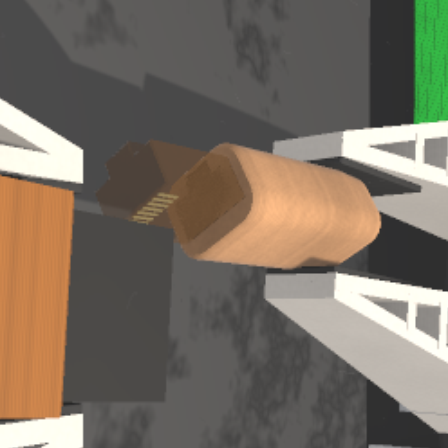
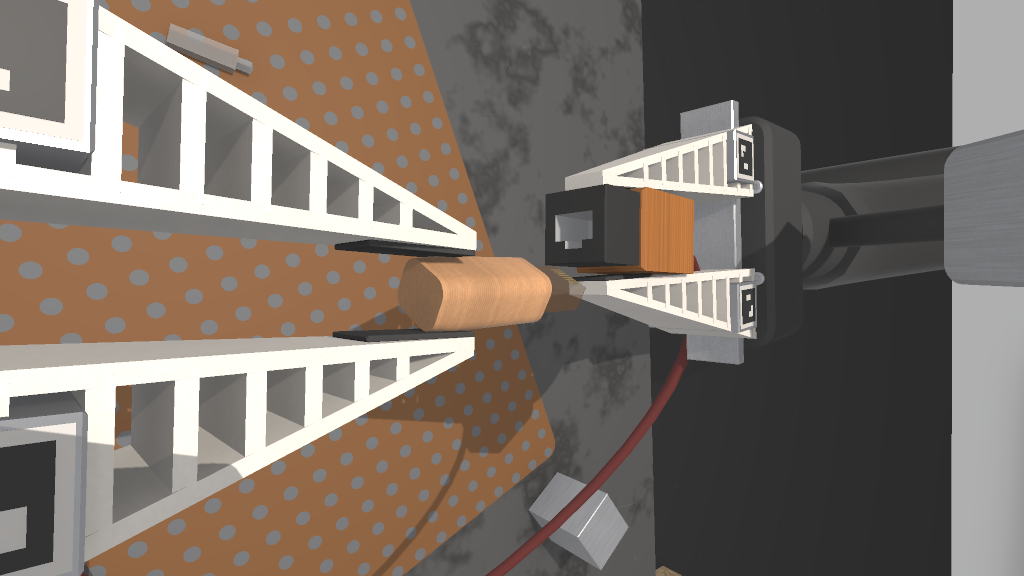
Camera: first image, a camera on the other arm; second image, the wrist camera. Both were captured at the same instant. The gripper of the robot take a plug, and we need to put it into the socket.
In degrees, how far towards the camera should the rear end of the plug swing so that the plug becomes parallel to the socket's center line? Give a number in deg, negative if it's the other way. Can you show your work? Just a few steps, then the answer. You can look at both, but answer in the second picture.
Tip at (566, 287)
30 mm back along its center line: (481, 291)
If it were straight, that would be at (481, 285)
The difference has a component of 0.5 px nearer to the camera
At about 3.03 px/mm, that's 0.5 / 3.03 = 0.2 mm
Its rear end leans asin(0.2 / 30) = 0° that way
Final answer: 0
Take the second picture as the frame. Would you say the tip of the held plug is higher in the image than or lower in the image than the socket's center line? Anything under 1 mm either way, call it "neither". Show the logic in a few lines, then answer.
Tip at (566, 287), socket at (573, 226)
Gap along the axis ≈ 2.3 mm
Pushed straight in, it lands at (571, 287)
Its miss has a component of 61.0 px toward the bottom of the picture
Scale that way ≈ 3.78 px/mm
Offset = 61.0 / 3.78 = 16.1 mm
Final answer: lower
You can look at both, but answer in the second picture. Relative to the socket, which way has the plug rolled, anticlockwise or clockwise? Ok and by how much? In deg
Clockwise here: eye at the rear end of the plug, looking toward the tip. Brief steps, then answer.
Across its tip, its midline runs from (559, 301) to (572, 272)
Matched to the socket, that would run from (566, 304) to (565, 270)
So it's rolled about 30° clockwise
Final answer: 30° clockwise
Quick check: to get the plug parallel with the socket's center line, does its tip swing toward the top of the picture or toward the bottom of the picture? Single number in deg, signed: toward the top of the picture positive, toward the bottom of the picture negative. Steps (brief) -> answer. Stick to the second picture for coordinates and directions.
Tip at (566, 287)
30 mm back along its center line: (481, 291)
If it were straight, that would be at (481, 285)
The difference has a component of 5.5 px toward the bottom of the picture
At about 4.49 px/mm, that's 5.5 / 4.49 = 1.2 mm
Its rear end leans asin(1.2 / 30) = 2° that way, so its tip points toward the top of the picture
Final answer: -2
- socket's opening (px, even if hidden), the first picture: (111, 315)
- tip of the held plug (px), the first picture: (128, 187)
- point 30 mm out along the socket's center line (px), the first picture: (262, 329)
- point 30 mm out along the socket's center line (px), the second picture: (490, 213)
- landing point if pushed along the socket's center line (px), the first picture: (115, 184)
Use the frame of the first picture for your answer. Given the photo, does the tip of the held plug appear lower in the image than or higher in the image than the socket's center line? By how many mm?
15.9 mm higher
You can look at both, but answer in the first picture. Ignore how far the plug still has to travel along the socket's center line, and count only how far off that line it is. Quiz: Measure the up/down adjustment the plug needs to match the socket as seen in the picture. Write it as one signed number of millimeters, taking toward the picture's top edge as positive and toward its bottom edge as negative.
-15.9 mm
